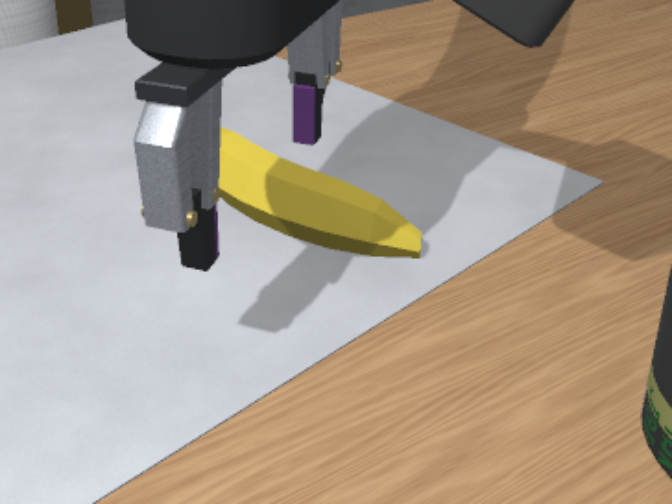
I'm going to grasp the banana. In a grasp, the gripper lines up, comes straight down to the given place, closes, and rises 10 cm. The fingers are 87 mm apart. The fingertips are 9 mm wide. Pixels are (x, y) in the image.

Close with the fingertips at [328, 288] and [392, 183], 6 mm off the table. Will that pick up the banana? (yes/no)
yes
